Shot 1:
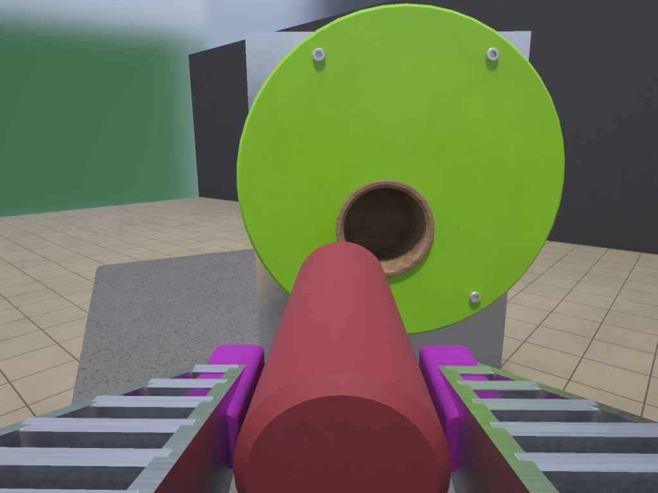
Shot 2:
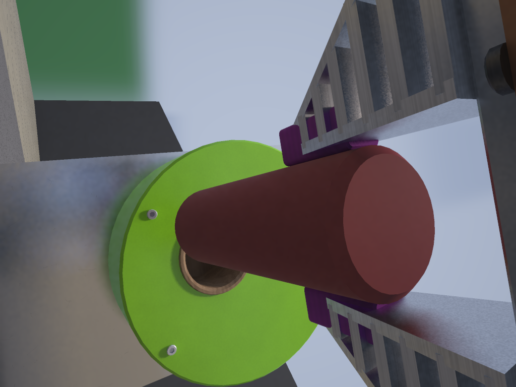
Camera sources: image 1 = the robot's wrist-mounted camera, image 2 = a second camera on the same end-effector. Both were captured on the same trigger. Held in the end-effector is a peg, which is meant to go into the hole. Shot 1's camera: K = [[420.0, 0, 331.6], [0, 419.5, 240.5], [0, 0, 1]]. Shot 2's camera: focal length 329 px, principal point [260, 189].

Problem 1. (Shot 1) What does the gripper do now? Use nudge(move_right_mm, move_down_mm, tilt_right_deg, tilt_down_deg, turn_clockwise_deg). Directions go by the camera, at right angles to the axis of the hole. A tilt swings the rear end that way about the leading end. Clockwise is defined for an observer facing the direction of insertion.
nudge(17.8, -12.7, 2, 1, 0)
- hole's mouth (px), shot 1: [385, 229]
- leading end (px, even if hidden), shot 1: [341, 283]
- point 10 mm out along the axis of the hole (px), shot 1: [389, 235]
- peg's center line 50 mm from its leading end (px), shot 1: [341, 354]
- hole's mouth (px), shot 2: [218, 255]
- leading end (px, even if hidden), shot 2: [209, 225]
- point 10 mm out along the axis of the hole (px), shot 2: [226, 257]
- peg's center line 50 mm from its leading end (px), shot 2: [280, 224]
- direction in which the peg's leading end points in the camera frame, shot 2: [-0.52, 0.10, 0.85]
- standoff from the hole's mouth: 26.4 mm
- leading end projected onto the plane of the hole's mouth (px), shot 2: [187, 223]
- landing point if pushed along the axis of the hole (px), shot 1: [338, 261]

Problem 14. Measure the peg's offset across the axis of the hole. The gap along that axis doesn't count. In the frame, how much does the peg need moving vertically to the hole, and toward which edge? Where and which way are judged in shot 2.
11.8 mm, toward the bottom edge

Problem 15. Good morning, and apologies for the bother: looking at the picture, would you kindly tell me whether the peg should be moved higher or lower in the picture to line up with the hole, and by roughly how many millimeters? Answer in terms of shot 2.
Lower, by 11.8 mm
